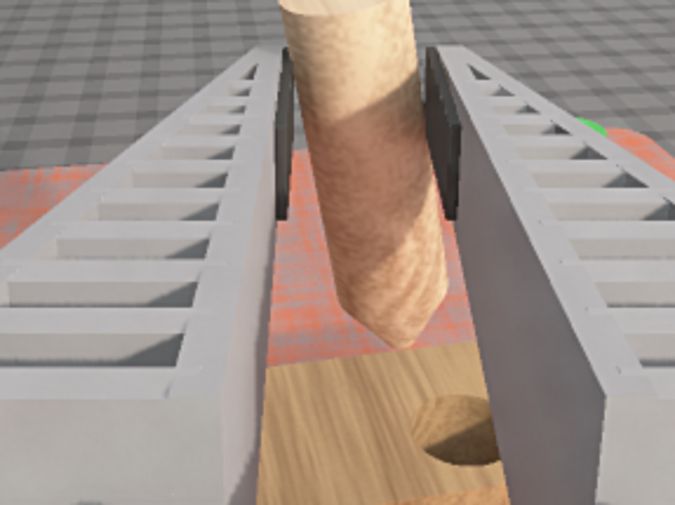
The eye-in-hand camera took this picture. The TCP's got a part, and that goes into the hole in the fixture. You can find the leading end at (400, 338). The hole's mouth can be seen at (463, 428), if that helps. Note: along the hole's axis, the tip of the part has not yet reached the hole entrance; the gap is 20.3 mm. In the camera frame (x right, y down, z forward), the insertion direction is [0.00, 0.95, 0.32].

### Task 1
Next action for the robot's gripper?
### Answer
Swing the part's rear end 8° to the right and 8° further from the camera, pivoting on its leading end. Shift the part 12 mm to the right and 2 mm further from the camera. Then push it straight in.
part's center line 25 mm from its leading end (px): (382, 228)
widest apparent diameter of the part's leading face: 30 px
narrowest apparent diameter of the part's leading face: 20 px
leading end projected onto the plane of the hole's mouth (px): (398, 429)
